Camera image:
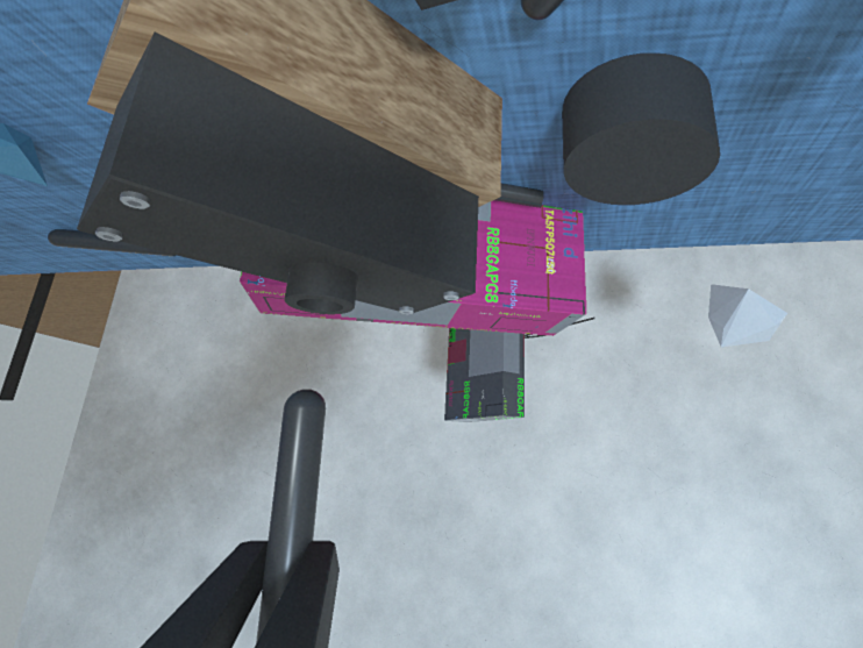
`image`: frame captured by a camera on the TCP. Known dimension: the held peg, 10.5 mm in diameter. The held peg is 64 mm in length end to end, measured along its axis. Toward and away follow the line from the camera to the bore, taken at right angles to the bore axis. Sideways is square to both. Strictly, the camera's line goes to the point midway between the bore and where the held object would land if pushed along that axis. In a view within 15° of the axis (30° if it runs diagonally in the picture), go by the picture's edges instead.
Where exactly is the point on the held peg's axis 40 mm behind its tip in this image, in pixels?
[289, 553]
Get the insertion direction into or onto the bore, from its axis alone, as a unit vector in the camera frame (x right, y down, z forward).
[0.00, -0.94, 0.33]
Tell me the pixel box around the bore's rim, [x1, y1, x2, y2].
[296, 298, 342, 311]
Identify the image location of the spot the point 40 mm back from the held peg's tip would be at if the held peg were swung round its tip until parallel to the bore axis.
[283, 555]
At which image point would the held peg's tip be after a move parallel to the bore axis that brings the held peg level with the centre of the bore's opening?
[318, 305]
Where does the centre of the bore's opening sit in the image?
[320, 305]
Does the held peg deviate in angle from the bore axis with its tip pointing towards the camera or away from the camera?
Towards
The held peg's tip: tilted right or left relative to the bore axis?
Left
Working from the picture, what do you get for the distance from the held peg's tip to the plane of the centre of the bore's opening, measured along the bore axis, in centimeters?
2.4 cm
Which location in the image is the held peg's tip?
[307, 389]
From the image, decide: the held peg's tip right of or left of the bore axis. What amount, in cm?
0.0 cm
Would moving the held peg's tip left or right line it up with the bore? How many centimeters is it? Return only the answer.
0.0 cm
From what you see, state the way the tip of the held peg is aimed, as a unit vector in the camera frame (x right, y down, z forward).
[0.00, -0.97, 0.25]
